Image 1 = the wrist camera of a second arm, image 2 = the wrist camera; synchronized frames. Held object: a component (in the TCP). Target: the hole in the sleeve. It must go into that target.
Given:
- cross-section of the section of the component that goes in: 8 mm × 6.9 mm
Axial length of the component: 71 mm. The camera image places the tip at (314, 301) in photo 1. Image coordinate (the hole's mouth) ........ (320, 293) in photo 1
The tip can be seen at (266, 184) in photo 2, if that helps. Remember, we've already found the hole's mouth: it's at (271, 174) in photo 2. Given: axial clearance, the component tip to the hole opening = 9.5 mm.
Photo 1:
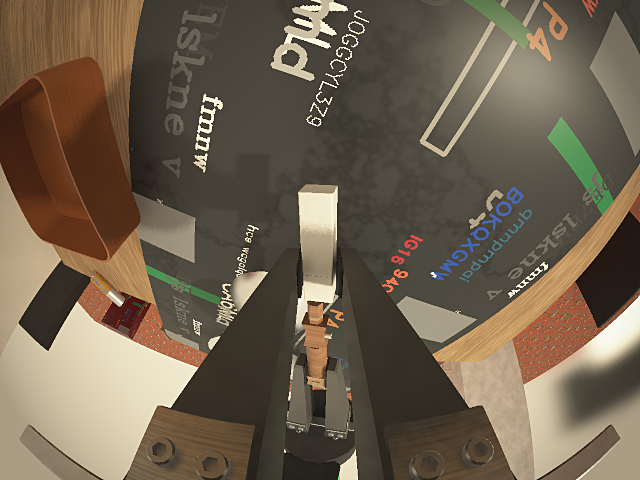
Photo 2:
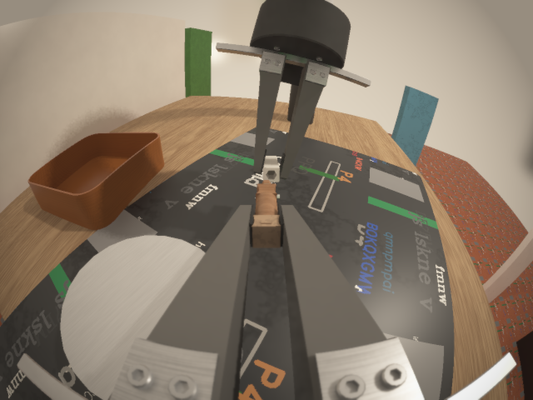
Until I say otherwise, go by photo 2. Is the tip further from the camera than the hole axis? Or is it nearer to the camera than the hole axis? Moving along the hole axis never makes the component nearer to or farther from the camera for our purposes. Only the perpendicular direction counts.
further
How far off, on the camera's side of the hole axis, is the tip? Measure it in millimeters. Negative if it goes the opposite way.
-4.5
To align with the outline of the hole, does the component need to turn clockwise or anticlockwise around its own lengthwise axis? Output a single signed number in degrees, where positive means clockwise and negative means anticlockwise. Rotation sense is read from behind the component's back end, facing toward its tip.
+1.0
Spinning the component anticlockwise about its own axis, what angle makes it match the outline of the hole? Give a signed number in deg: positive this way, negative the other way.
-1.0
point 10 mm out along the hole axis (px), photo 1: (320, 309)
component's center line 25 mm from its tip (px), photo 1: (316, 335)
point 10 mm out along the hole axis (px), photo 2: (271, 178)
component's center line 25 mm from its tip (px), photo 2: (266, 197)
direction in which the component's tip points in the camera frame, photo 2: [0.00, -0.39, 0.92]
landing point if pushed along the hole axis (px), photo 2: (266, 180)
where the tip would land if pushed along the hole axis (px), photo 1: (314, 286)
